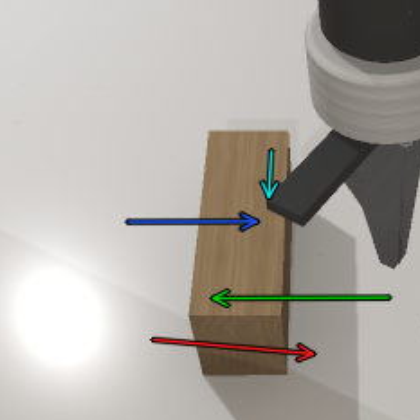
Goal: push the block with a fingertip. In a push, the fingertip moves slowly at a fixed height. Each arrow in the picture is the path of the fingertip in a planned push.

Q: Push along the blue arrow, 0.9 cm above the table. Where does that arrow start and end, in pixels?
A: From (128, 221) to (256, 221)

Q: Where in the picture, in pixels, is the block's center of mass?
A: (246, 249)

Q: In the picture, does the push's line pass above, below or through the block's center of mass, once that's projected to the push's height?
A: Above it

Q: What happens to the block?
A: It slides, and turns clockwise by about 25° (seen from above).
